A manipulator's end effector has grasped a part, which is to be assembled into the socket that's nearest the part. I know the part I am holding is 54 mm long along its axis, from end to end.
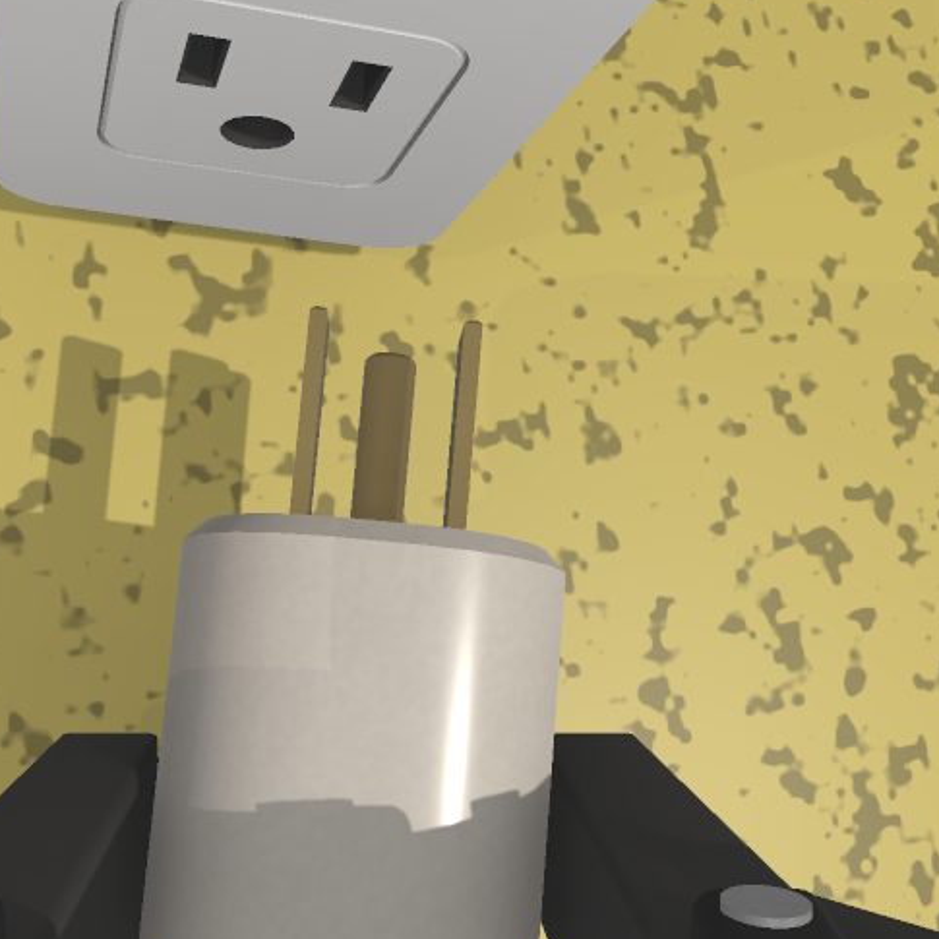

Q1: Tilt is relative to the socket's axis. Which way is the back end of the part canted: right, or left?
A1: It's canted left.

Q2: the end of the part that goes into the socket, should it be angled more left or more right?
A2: left

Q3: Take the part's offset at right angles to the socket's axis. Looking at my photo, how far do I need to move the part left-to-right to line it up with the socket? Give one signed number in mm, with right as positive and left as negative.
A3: -11.4 mm

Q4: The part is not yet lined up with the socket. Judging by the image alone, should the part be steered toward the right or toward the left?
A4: Toward the left

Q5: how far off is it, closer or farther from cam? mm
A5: farther, 9.0 mm

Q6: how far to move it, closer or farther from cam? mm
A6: closer, 9.0 mm
